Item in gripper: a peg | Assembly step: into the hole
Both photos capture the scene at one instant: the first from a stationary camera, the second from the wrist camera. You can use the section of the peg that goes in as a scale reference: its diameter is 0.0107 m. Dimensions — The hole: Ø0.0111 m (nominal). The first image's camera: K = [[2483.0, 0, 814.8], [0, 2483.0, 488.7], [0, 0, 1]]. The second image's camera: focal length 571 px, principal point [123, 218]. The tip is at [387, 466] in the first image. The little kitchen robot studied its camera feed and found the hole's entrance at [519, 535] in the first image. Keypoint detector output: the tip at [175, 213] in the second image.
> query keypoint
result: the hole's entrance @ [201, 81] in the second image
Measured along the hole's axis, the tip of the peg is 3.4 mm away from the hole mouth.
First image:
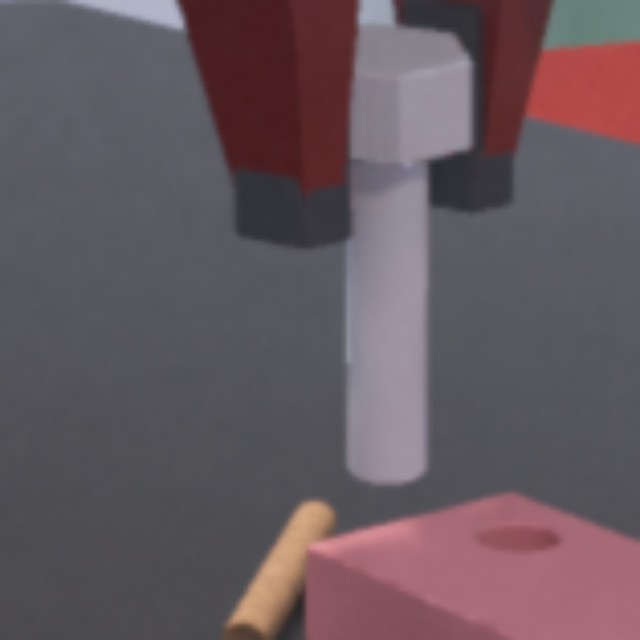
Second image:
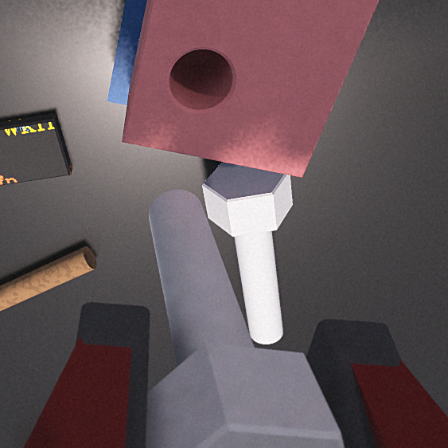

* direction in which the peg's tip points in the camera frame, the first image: [-0.07, 0.89, 0.46]
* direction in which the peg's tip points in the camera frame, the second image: [-0.06, -0.50, 0.86]
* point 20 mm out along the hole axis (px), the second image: [207, 134]
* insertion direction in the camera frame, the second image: [0.06, -0.58, 0.81]
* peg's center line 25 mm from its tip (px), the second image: [197, 291]
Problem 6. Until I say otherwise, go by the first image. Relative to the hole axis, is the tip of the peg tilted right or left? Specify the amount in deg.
0.3° right
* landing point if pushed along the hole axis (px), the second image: [175, 204]
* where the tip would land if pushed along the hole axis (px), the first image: [387, 489]
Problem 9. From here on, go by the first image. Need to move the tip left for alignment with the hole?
no
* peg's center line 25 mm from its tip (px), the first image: [386, 301]
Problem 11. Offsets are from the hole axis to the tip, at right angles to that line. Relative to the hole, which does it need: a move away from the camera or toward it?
toward
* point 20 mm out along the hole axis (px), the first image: [522, 393]
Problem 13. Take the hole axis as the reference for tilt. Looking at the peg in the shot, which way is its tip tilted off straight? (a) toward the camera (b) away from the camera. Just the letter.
b
